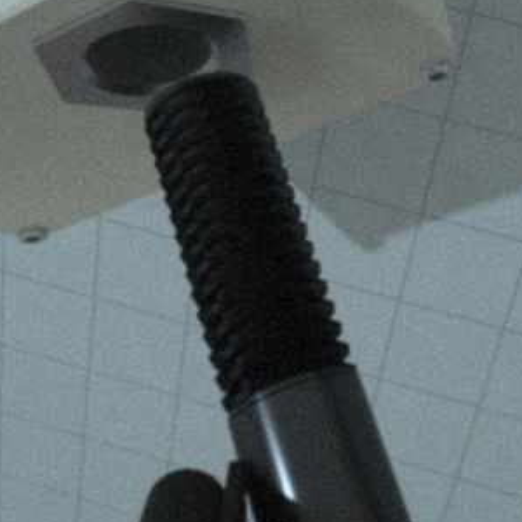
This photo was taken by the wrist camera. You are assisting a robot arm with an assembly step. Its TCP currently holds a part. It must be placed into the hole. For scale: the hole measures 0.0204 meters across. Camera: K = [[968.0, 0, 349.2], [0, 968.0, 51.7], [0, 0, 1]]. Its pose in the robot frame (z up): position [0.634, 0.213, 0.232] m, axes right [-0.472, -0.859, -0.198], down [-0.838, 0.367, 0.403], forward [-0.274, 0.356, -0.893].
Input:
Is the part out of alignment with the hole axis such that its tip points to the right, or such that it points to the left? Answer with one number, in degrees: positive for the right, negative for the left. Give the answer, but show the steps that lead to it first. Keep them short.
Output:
Tip at [200, 103]
50 mm back along its center line: [293, 398]
If it were straight, that would be at [231, 418]
The difference has a component of 62.9 px to the right
At about 7.21 px/mm, that's 62.9 / 7.21 = 8.7 mm
Its rear end leans asin(8.7 / 50) = 10° that way, so its tip points to the left
Answer: -10
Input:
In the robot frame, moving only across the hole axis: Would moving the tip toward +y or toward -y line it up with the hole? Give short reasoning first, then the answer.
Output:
Move to the right ≈ -7.6 mm, along [-0.44, -0.81, -0.39]
Move away from the viewer ≈ -2.8 mm, along [-0.61, 0.59, -0.53]
y: -7.6 × -0.81 + -2.8 × 0.59 = 4.5 mm
Answer: +y
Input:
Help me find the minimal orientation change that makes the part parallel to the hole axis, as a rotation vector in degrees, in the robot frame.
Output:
[-8, 3, -7]
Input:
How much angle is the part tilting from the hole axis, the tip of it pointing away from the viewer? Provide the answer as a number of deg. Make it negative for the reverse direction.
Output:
4
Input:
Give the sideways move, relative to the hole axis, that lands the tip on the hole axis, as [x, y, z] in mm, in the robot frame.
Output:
[5.0, 4.5, 4.4]
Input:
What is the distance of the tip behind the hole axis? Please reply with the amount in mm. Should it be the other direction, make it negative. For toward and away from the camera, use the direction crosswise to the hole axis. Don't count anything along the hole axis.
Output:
2.8
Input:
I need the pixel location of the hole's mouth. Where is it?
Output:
[150, 62]
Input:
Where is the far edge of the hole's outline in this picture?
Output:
[153, 91]
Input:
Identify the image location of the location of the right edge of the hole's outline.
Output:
[212, 57]
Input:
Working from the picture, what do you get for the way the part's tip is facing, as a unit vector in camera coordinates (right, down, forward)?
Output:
[-0.34, -0.79, 0.50]
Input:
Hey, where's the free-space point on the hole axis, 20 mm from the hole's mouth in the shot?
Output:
[158, 173]
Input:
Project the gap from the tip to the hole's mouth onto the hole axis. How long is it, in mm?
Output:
7.0 mm
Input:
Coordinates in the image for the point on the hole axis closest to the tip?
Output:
[152, 100]
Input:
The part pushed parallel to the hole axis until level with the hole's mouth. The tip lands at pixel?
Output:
[197, 67]
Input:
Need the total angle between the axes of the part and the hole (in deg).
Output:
11°
